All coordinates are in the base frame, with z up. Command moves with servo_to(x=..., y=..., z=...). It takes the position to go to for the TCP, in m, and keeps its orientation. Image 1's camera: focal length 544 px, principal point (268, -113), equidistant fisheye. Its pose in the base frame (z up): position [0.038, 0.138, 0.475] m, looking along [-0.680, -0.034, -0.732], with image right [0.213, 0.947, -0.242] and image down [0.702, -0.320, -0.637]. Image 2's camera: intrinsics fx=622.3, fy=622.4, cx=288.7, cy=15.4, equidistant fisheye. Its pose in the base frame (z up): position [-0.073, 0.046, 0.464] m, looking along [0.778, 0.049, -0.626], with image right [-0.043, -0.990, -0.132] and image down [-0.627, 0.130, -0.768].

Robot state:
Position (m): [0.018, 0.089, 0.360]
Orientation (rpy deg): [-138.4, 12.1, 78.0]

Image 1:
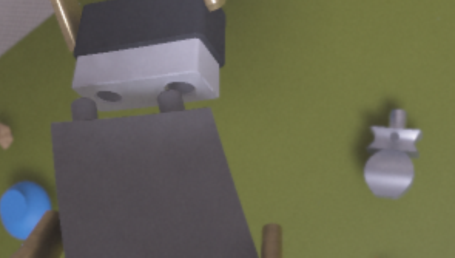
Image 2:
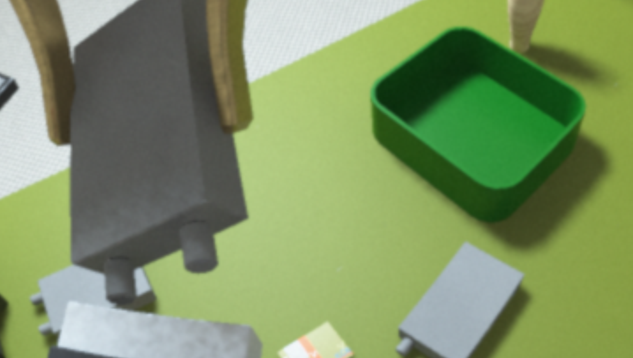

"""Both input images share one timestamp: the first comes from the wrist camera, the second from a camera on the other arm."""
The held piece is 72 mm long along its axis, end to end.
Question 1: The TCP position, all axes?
[0.018, 0.089, 0.360]

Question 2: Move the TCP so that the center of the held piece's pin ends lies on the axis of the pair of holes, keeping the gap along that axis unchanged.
servo_to(x=0.019, y=0.089, z=0.352)
